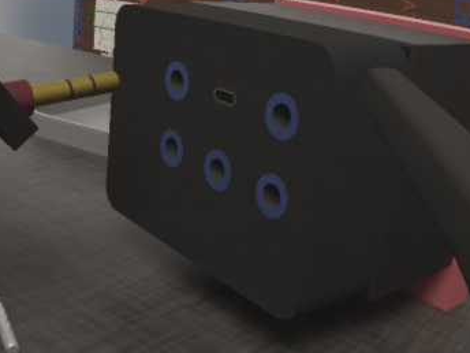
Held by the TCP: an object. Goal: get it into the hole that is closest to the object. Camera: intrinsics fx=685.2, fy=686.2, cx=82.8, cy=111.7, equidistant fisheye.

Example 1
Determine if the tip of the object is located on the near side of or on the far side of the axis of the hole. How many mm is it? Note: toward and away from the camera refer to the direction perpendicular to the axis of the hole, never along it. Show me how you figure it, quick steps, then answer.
Leading end at [116, 81], hole at [176, 80]
Gap along the axis ≈ 20.1 mm
Pushed straight in, it lands at [170, 78]
Its miss has a component of 6.7 px to the far side
Scale that way ≈ 1.82 px/mm
Offset = 6.7 / 1.82 = 3.7 mm
=> Far side, 3.7 mm

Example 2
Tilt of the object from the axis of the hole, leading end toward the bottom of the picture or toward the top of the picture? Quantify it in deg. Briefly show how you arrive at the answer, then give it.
Leading end at [116, 81]
30 mm back along its center line: [26, 97]
If it were straight, that would be at [26, 86]
The difference has a component of 10.9 px toward the bottom of the picture
At about 3.49 px/mm, that's 10.9 / 3.49 = 3.1 mm
Its rear end leans asin(3.1 / 30) = 6° that way, so its leading end points toward the top of the picture
=> Up, 6 deg

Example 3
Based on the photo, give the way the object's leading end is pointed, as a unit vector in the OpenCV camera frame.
[0.88, -0.18, 0.44]

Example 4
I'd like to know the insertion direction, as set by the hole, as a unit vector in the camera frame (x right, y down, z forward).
[0.88, -0.07, 0.47]
